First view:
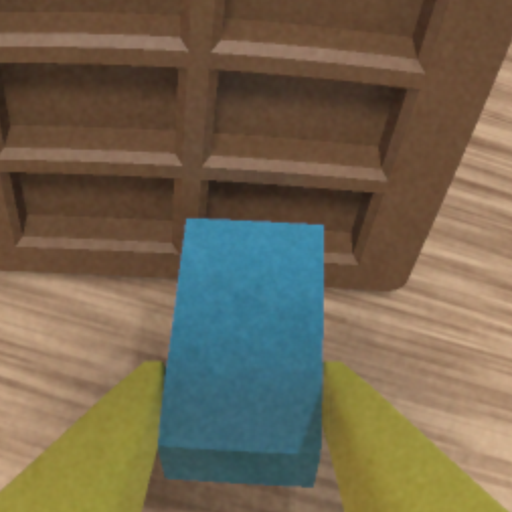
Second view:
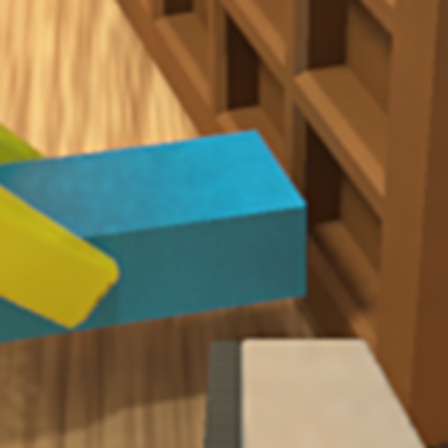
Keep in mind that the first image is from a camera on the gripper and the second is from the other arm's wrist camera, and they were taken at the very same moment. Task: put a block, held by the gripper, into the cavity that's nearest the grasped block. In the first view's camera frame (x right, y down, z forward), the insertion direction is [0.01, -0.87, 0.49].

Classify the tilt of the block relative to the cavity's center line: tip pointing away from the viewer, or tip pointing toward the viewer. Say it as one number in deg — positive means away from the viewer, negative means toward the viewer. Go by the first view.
1
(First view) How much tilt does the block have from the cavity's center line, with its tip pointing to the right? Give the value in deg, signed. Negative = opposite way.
3
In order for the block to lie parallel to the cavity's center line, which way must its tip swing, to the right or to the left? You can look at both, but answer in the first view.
left
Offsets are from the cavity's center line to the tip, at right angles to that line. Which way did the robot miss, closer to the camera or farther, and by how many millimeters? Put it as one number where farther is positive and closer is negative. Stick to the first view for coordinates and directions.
-1.2 mm
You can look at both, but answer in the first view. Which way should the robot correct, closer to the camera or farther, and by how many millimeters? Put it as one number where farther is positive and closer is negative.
+1.2 mm
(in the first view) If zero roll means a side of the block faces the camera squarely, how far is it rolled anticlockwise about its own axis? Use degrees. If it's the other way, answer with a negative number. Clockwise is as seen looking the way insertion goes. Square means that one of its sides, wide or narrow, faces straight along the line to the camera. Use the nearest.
2
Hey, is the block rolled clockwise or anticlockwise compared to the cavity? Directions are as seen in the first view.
anticlockwise
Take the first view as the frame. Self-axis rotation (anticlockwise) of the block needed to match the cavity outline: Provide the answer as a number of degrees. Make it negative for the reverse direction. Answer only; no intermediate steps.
-5
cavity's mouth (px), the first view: x=285, y=224
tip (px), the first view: x=254, y=244
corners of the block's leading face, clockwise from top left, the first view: x=186, y=217, x=324, y=224, x=318, y=270, x=190, y=263
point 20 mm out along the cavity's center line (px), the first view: x=287, y=294
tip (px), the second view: x=280, y=210
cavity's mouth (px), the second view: x=332, y=227
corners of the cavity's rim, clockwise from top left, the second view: x=296, y=113, x=377, y=224, x=371, y=346, x=294, y=229
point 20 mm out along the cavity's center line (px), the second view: x=221, y=248
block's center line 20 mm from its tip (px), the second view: x=167, y=226
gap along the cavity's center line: 6.8 mm
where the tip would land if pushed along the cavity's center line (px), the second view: x=317, y=203
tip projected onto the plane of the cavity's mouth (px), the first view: x=254, y=221
